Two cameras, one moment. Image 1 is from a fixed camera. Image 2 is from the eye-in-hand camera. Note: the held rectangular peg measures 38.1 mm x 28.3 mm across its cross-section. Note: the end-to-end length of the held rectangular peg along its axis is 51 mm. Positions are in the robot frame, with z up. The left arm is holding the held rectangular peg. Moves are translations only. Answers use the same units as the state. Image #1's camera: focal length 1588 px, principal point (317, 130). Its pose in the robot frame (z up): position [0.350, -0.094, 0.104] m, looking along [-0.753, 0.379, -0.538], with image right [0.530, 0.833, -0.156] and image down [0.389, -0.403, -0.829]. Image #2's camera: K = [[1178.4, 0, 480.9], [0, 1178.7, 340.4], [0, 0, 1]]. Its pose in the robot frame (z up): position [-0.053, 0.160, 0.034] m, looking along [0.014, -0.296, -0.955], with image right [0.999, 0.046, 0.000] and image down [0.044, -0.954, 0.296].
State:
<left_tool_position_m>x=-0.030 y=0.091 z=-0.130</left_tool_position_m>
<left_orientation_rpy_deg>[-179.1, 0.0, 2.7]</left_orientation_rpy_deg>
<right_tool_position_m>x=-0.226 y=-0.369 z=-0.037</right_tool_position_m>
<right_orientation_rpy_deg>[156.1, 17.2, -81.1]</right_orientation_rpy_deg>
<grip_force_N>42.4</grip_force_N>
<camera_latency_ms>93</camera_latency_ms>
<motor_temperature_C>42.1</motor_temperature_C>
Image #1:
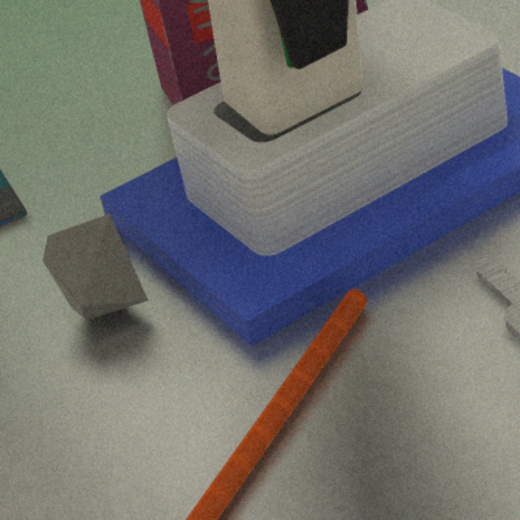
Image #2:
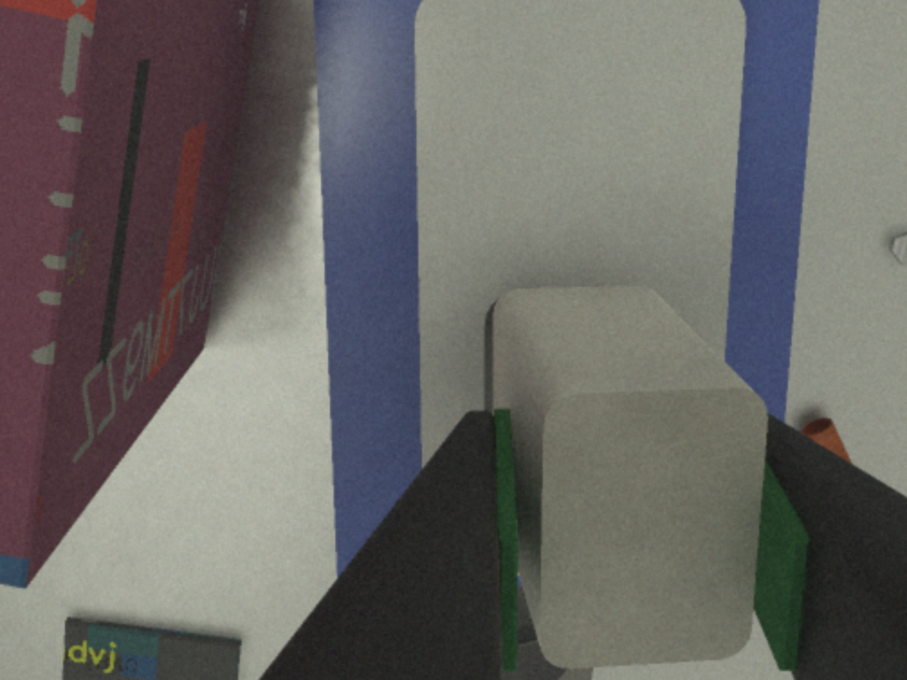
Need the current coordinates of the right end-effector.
x=-0.226 y=-0.369 z=-0.037
